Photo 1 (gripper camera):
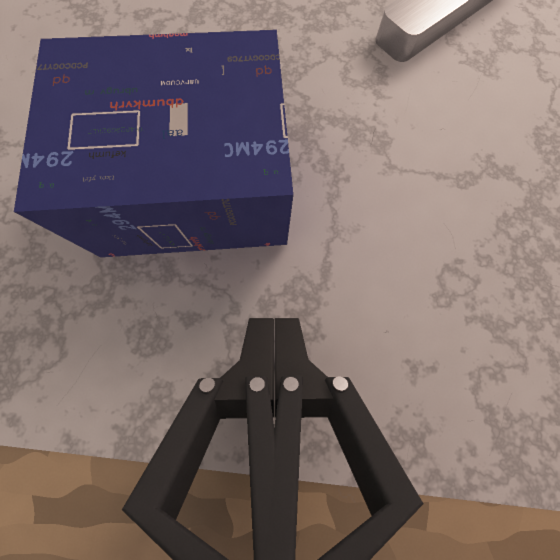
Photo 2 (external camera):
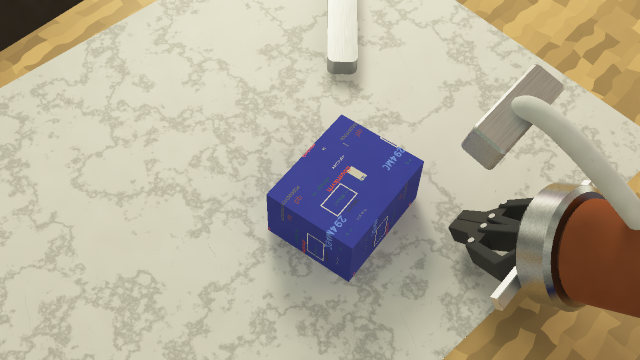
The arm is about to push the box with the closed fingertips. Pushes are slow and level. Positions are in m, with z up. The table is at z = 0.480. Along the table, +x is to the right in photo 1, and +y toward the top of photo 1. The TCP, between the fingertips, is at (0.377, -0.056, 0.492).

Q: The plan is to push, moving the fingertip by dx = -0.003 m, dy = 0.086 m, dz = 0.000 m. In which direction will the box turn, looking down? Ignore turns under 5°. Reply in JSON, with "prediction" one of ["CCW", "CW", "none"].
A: {"prediction": "CCW"}

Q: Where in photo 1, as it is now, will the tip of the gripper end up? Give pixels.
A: (268, 145)

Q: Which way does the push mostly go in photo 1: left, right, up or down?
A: up

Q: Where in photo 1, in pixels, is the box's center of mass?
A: (179, 155)
